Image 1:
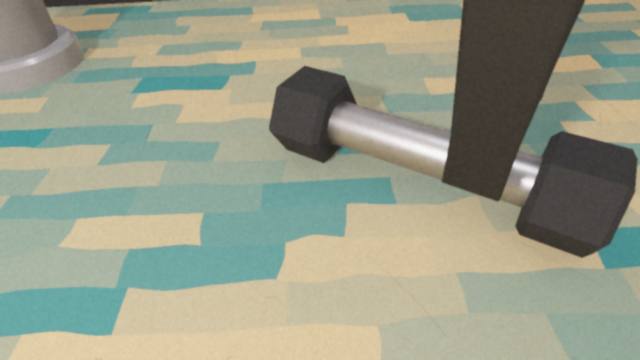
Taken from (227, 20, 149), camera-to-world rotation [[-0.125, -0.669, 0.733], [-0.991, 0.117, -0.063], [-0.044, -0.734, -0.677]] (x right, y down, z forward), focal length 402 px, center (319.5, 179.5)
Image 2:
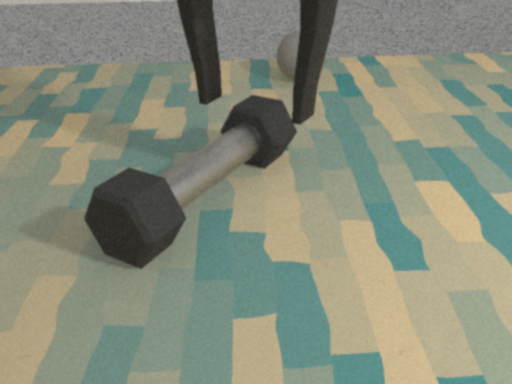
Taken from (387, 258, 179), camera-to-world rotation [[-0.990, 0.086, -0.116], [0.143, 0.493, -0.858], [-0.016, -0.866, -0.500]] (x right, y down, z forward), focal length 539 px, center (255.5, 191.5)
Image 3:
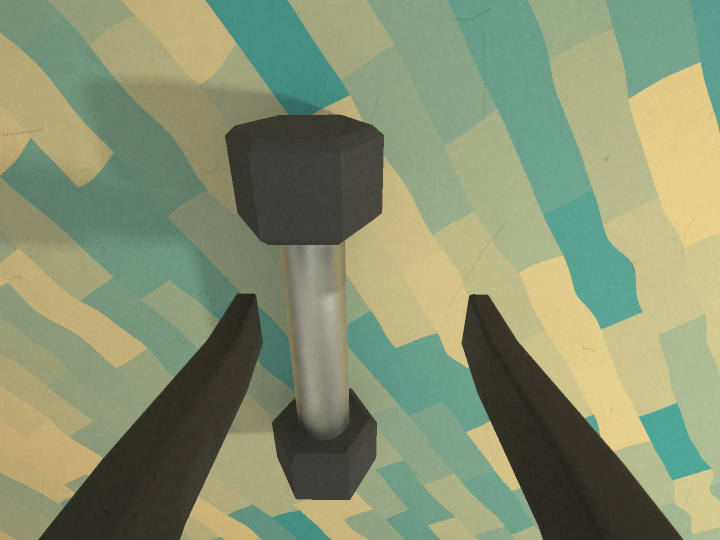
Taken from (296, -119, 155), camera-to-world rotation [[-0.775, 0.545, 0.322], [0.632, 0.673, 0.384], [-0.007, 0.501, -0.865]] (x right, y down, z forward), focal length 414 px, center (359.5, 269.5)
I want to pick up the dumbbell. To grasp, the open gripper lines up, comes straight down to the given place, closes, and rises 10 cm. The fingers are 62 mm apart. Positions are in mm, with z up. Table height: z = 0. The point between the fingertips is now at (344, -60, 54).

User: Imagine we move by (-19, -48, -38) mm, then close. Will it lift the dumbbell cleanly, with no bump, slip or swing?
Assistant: No.

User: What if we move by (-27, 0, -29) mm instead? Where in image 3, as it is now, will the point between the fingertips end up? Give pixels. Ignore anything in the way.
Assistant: (424, 228)

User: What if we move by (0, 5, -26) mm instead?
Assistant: (371, 285)

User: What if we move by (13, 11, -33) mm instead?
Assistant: (353, 305)

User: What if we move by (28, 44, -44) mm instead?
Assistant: (375, 353)

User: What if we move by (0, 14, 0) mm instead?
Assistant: (390, 348)

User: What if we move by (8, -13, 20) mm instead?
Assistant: (303, 351)

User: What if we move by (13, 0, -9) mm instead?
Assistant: (331, 323)

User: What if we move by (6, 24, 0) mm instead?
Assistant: (394, 374)
